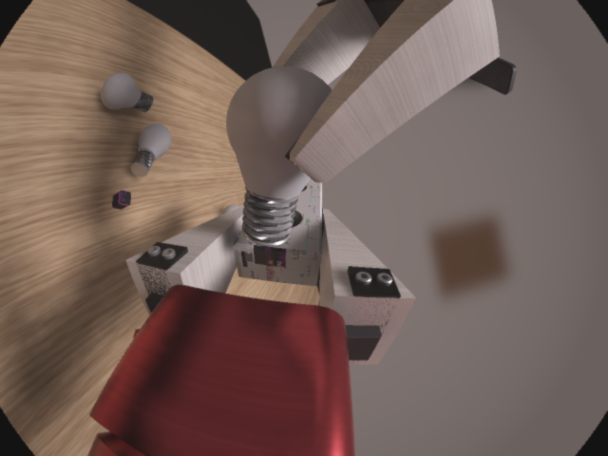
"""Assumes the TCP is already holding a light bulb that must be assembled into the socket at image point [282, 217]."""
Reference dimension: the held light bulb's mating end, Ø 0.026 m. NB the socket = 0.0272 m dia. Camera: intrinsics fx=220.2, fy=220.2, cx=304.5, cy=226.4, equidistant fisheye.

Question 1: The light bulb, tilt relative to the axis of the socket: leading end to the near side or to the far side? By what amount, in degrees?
Near side, 3 degrees
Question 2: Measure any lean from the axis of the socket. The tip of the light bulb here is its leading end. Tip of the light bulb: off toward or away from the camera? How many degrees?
Toward, 3°
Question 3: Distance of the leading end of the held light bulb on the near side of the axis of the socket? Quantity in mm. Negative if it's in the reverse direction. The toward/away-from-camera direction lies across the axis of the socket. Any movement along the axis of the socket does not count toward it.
33.0
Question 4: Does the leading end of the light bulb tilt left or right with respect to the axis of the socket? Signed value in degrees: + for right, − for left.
-8
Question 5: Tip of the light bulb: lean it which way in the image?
Right
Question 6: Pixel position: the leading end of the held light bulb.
[266, 232]
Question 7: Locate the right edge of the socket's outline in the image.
[302, 217]
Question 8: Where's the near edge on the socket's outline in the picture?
[283, 228]
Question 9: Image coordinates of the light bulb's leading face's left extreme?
[243, 229]
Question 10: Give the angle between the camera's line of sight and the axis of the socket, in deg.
57 degrees
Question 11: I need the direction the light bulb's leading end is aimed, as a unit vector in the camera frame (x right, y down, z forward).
[-0.21, 0.83, 0.51]
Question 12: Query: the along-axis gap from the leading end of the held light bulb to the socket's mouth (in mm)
11.8 mm
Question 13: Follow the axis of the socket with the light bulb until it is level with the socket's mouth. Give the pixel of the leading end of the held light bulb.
[266, 249]
